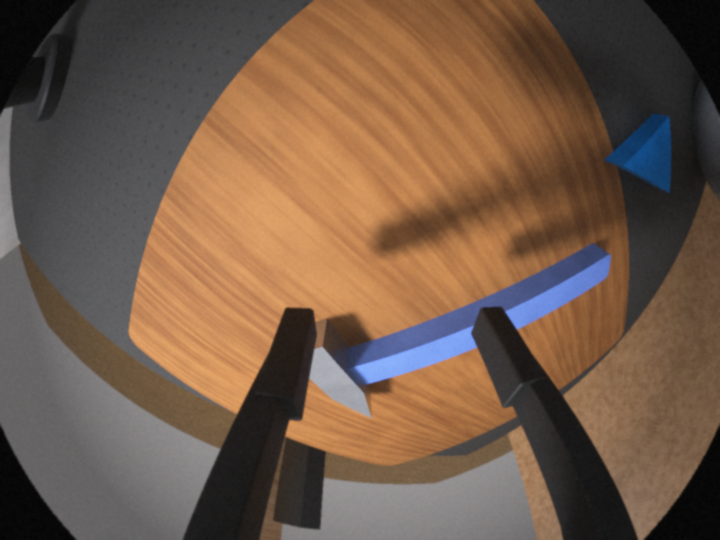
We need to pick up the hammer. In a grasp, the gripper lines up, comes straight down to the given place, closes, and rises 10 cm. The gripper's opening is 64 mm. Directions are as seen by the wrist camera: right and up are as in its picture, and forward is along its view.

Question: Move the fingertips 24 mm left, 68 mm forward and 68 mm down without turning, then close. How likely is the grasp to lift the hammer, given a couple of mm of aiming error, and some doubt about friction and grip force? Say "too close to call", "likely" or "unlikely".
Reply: too close to call

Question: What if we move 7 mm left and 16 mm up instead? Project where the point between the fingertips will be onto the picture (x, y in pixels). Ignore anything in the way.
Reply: (381, 281)

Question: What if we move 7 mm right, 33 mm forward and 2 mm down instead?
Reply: (403, 314)

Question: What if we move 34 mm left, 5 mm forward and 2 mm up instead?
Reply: (312, 316)

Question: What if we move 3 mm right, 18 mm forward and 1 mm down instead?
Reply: (400, 317)

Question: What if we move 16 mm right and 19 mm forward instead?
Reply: (425, 314)

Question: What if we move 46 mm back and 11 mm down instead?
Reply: (430, 418)

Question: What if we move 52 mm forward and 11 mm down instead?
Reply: (385, 323)
